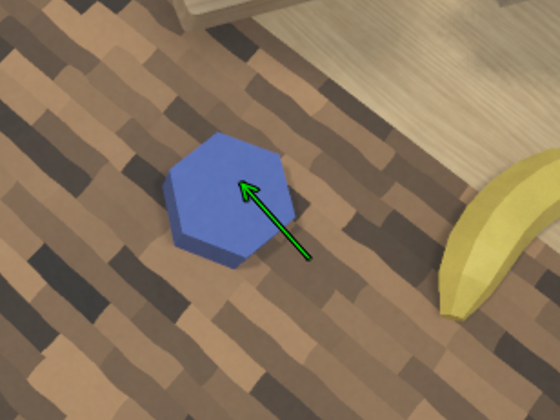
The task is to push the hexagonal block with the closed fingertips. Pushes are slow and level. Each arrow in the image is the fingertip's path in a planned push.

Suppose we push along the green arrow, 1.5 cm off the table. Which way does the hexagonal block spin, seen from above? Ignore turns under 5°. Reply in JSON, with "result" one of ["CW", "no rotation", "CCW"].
{"result": "CCW"}
